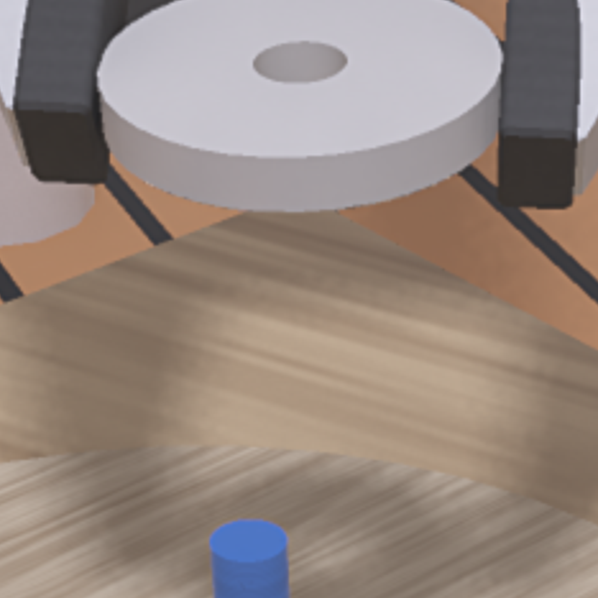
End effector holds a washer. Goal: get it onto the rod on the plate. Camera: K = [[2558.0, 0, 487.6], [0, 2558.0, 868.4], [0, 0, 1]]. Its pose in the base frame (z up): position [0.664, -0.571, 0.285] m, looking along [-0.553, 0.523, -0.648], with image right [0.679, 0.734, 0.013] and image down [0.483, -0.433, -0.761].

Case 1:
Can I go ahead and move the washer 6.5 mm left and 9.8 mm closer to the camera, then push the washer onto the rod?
Yes. It's already straight, so go ahead.
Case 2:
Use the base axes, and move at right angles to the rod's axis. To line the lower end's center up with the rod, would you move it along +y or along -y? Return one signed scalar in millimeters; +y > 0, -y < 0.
-11.2
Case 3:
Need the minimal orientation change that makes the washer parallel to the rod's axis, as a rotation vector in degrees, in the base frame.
[-3, 0, 0]
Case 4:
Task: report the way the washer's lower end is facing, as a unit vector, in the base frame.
[-0.01, 0.05, -1.00]
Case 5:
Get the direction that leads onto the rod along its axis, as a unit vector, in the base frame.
[0.00, 0.00, -1.00]
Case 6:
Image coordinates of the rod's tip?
(248, 540)
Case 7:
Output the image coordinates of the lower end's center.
(303, 118)
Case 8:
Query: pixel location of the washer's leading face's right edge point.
(501, 107)
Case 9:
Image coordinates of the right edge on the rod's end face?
(287, 539)
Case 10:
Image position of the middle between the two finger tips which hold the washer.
(297, 160)
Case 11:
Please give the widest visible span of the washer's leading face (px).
398 px
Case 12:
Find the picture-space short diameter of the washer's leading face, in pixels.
182 px
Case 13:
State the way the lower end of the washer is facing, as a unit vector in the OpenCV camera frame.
[0.02, 0.74, 0.68]
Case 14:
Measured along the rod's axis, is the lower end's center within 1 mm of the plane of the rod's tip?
No
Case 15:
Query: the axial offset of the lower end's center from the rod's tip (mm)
35.7 mm
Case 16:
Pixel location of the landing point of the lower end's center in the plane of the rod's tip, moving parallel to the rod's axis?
(316, 480)
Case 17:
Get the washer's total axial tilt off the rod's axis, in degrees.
3°
